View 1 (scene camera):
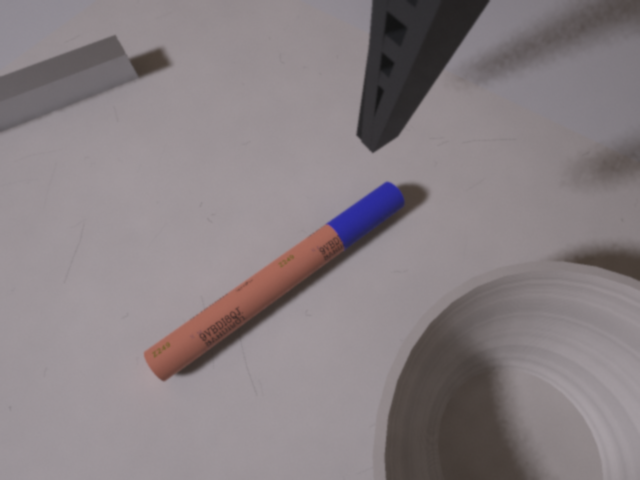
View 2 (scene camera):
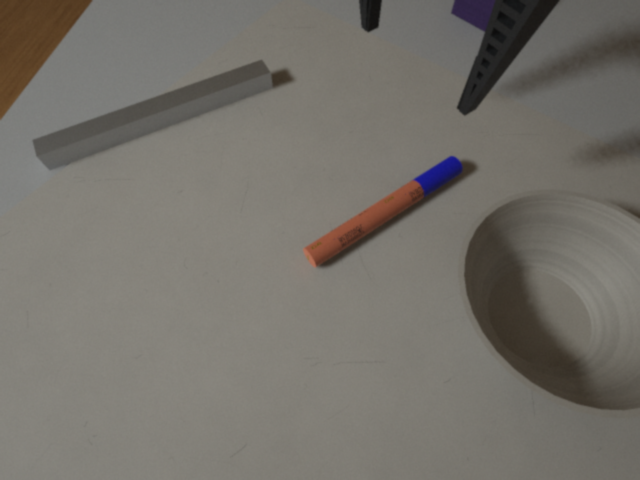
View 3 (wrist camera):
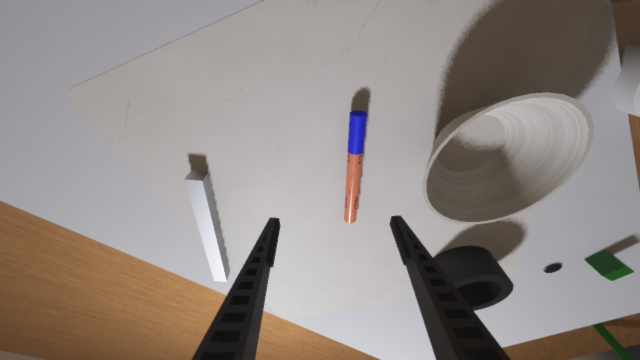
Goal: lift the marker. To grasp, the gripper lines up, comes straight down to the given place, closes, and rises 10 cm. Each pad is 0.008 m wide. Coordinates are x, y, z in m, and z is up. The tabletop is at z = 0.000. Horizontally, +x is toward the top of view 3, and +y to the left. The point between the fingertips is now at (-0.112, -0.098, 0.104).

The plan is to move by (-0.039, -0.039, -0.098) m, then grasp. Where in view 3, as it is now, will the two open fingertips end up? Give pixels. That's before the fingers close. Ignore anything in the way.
(328, 183) and (395, 182)

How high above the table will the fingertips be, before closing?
0.007 m

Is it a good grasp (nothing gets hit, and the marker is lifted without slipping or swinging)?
Yes.

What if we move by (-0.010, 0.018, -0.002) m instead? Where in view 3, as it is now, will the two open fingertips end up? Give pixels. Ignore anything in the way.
(257, 229) and (362, 227)

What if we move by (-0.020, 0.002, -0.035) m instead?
(284, 208) and (373, 207)

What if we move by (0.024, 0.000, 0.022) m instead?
(270, 220) and (408, 218)

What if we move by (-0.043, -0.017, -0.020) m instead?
(306, 238) and (394, 237)

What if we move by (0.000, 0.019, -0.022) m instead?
(259, 201) and (358, 199)

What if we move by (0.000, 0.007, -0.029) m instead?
(275, 195) and (372, 194)

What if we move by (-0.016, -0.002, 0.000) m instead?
(285, 236) and (389, 234)

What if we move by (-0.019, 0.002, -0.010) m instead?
(282, 228) and (380, 227)
